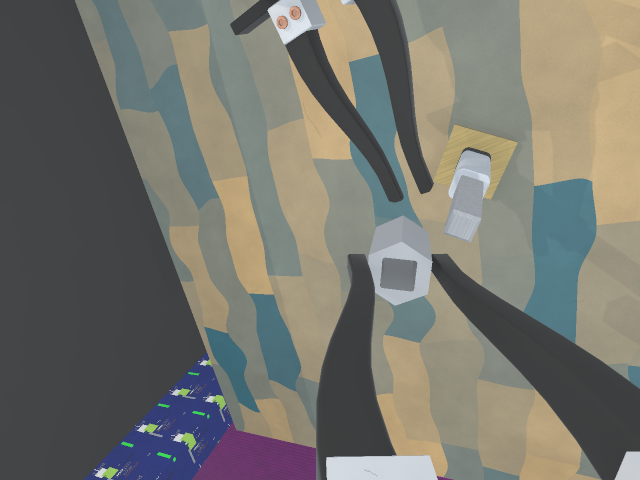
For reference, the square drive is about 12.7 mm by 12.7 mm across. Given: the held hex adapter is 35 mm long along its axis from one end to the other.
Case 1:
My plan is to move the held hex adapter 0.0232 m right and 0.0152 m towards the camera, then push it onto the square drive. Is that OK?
Not yet. Swing the held hex adapter's tail end 9° left and 7° away from the camera, pivoting on its leading end. Turn it 13° clockwise, as seen from its tail end. Then make that move, and guide it straight on.
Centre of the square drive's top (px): (461, 227)
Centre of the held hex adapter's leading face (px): (400, 243)
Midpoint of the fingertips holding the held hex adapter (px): (396, 259)
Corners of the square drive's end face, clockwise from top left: (454, 212), (478, 221), (468, 241), (445, 233)
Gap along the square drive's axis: 0.0032 m
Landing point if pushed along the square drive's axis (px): (401, 240)
